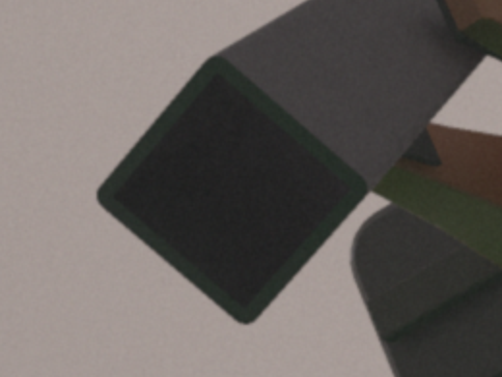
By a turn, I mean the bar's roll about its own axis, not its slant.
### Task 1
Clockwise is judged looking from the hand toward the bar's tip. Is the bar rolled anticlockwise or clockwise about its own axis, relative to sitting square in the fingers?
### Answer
clockwise
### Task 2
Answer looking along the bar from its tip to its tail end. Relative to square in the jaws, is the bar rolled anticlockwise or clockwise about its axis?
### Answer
anticlockwise
